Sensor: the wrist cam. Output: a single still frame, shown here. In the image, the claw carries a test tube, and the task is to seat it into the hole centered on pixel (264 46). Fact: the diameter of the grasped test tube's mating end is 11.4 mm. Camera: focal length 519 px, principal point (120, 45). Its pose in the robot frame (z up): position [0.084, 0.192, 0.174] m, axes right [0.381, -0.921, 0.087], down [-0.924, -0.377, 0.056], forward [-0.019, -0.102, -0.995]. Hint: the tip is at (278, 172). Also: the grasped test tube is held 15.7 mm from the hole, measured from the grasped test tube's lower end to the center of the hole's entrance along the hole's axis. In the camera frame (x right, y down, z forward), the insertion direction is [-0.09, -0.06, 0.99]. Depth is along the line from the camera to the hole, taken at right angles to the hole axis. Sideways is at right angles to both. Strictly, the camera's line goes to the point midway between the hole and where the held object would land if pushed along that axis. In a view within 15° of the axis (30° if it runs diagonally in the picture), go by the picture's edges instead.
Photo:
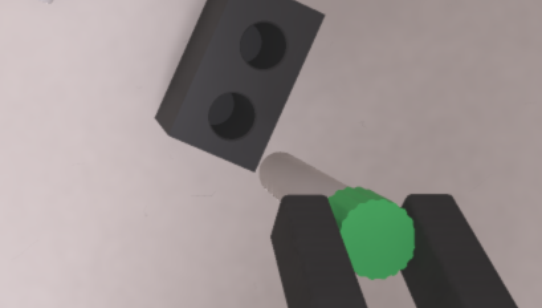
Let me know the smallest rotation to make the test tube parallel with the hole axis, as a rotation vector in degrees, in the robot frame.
[3, -2, 0]
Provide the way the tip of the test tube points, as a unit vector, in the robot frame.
[-0.04, -0.04, -1.00]
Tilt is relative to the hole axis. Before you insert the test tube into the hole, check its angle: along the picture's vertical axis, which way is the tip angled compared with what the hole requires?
Down
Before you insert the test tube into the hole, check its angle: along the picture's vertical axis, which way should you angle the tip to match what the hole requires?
Up
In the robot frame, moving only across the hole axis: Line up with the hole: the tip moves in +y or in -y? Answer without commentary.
+y
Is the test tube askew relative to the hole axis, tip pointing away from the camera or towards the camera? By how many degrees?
Away, 2.7°
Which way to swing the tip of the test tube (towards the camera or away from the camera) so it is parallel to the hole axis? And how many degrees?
Towards, 2.7°
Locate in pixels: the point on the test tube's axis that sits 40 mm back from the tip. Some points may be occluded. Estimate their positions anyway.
(355, 224)
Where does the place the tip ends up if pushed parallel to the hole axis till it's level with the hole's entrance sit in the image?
(257, 156)
